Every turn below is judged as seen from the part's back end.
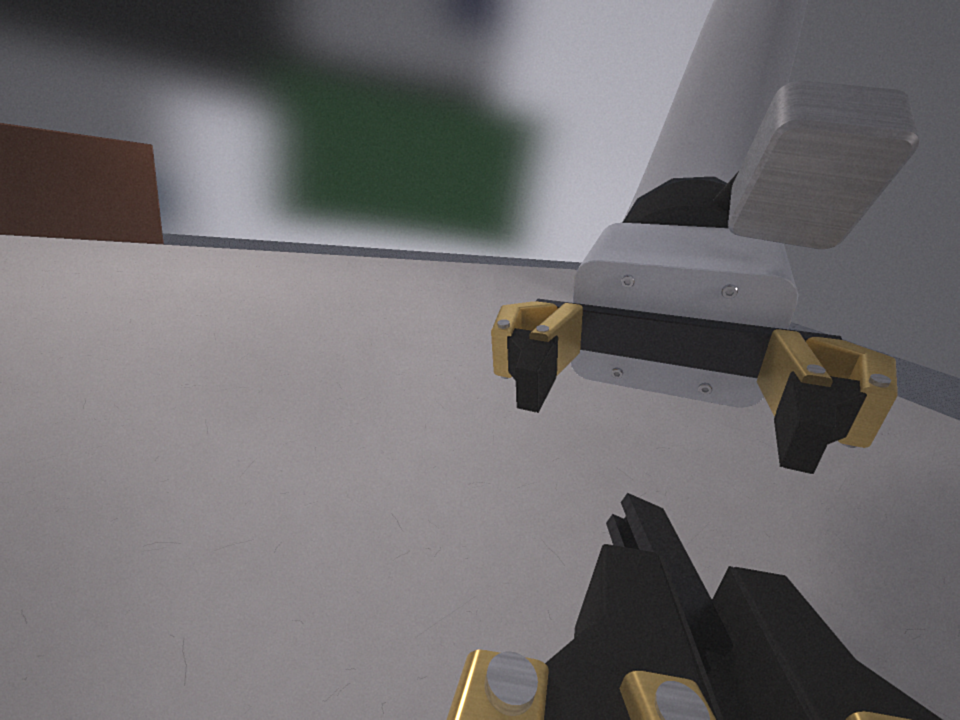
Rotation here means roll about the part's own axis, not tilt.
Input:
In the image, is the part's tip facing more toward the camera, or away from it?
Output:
Away
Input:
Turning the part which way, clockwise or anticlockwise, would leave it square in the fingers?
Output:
Anticlockwise
